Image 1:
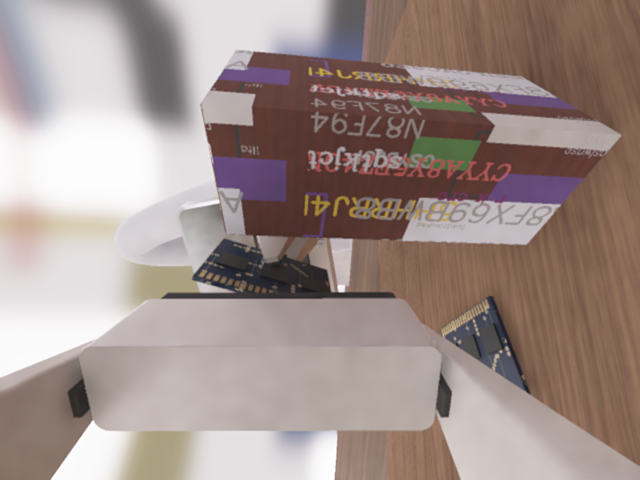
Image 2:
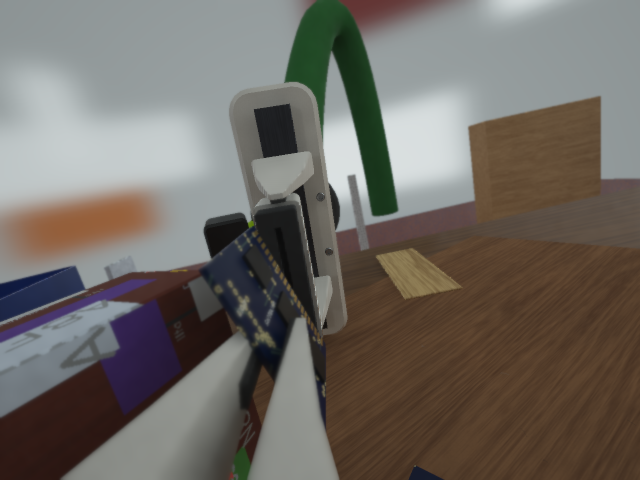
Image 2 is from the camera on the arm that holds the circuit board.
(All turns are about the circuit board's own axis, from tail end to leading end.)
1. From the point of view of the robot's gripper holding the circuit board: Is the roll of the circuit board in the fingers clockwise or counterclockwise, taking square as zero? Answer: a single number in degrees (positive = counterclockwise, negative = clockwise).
29
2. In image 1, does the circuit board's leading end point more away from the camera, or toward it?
toward
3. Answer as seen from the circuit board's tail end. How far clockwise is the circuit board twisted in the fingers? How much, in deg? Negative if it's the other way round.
-29
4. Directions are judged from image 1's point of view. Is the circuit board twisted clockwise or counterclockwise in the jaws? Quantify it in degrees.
29° clockwise
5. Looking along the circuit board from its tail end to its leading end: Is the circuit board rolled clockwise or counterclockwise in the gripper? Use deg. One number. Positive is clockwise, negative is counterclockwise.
-29
